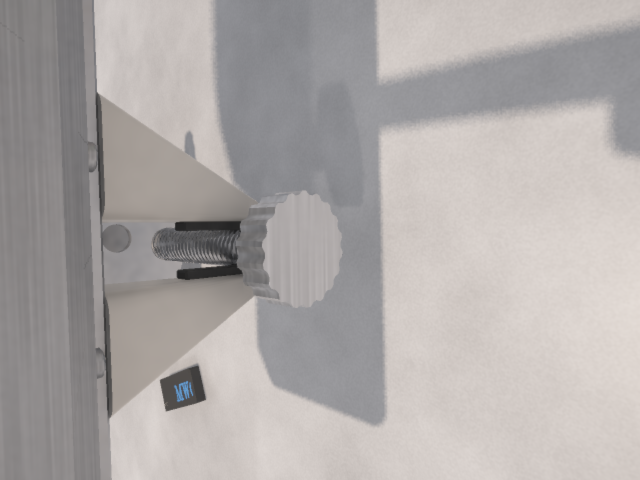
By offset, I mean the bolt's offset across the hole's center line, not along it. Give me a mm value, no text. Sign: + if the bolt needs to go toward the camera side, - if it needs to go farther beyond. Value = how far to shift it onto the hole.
2.0

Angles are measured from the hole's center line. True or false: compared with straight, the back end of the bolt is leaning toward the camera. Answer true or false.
false

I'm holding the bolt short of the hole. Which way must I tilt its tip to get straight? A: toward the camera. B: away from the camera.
B

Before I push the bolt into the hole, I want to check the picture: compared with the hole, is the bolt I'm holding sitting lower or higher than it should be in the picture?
lower

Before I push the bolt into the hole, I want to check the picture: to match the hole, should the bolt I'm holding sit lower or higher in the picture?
higher

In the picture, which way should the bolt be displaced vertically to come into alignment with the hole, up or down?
Up
